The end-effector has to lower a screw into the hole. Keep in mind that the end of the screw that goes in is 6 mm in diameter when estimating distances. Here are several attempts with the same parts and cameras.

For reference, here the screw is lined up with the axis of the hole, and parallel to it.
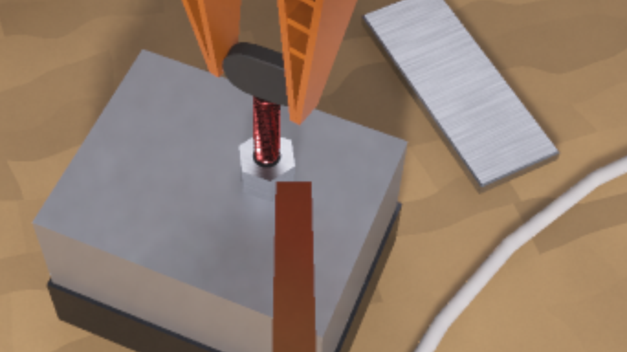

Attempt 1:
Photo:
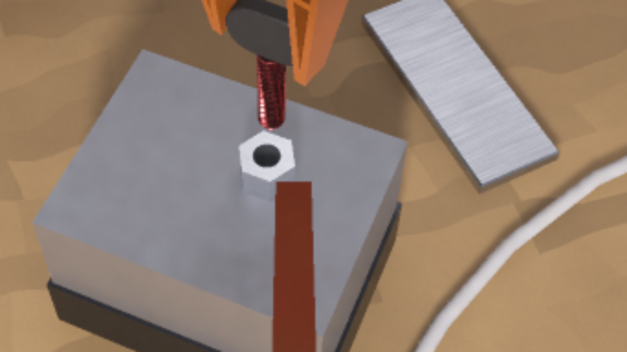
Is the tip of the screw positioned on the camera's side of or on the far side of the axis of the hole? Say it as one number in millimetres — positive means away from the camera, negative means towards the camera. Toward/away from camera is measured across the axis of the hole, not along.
-0.9

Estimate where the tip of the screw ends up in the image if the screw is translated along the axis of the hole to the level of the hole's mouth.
(271,159)

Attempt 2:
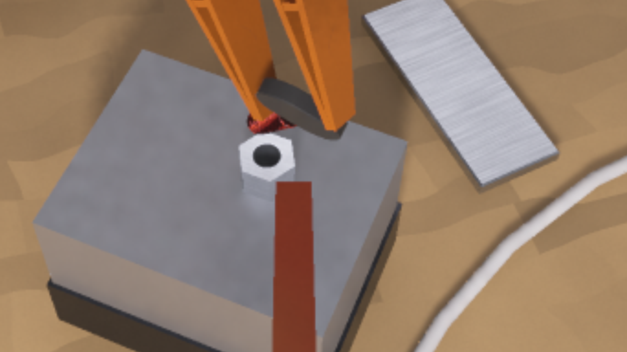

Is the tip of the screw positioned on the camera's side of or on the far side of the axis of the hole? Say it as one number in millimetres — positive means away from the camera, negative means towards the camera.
0.5

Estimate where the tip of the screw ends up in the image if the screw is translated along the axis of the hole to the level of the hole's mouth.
(259,154)

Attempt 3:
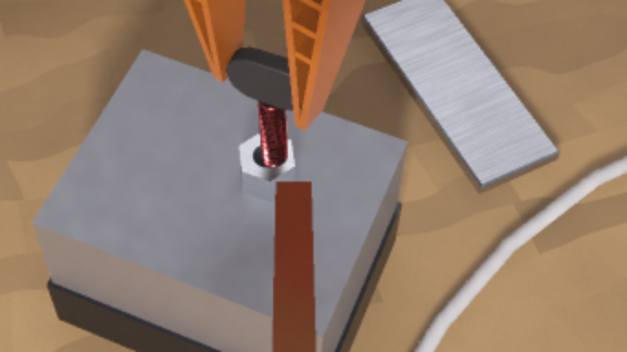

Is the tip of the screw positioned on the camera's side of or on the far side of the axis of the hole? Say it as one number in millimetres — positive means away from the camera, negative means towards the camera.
-3.0

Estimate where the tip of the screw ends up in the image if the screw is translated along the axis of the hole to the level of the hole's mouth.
(274,166)

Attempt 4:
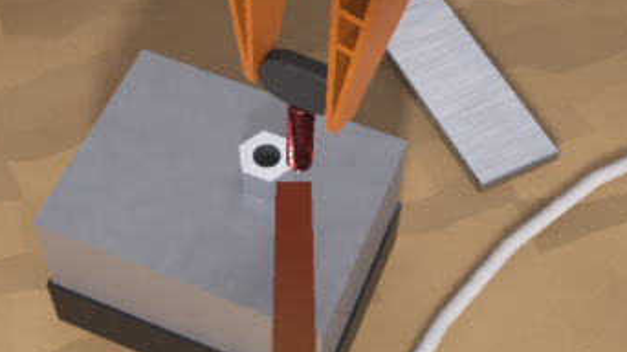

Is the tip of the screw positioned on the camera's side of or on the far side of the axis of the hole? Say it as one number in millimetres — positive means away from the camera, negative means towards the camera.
-4.8

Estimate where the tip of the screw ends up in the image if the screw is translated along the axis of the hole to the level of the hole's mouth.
(298,174)

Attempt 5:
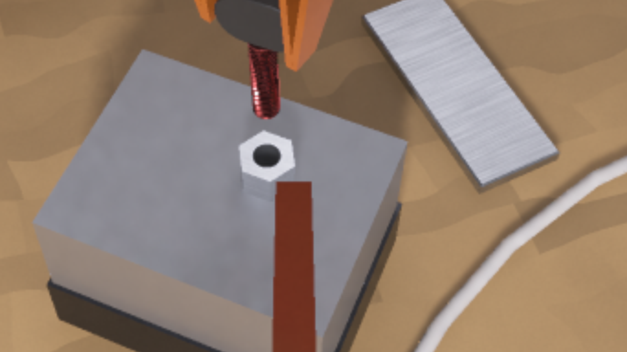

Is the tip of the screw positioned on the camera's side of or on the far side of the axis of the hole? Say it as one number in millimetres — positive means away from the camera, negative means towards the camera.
-0.2

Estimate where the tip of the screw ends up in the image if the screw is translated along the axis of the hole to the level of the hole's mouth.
(266,156)

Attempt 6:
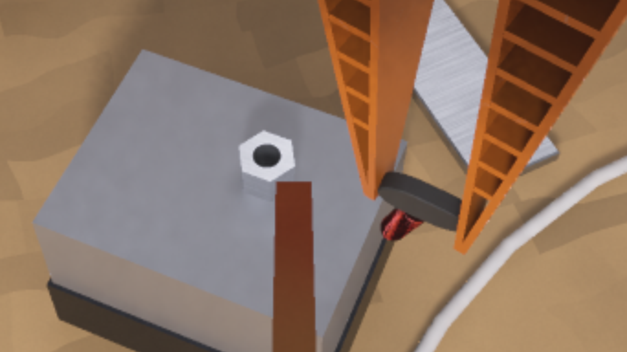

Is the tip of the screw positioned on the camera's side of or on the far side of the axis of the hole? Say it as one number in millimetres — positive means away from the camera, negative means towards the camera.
-16.6

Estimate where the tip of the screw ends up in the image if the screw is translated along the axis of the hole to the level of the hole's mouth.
(392,230)

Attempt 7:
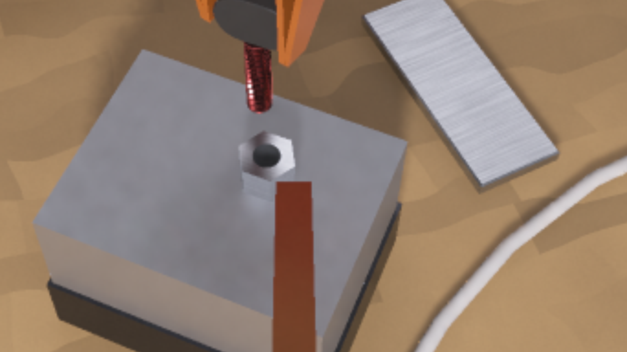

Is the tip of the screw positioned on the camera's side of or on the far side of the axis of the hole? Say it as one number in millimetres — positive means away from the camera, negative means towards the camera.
11.6

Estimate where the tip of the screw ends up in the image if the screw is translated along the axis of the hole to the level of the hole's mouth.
(259,113)
